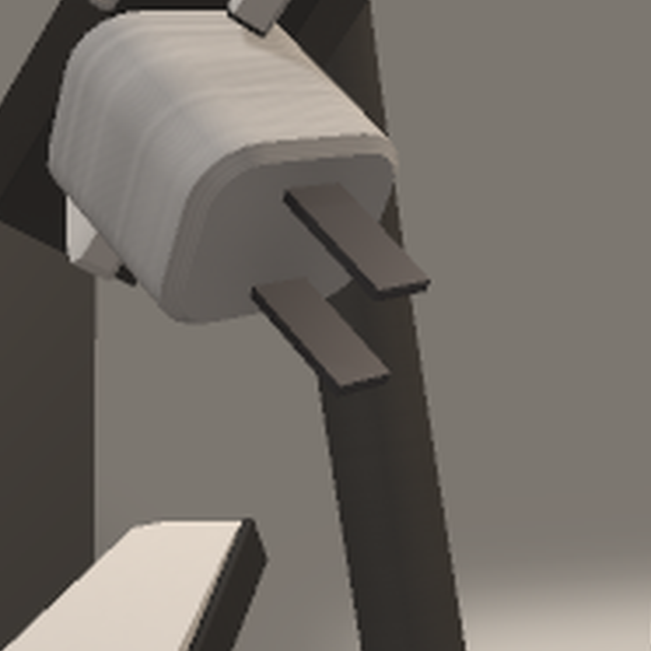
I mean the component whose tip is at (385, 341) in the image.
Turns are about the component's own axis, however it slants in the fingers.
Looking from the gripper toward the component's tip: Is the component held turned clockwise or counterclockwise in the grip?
clockwise
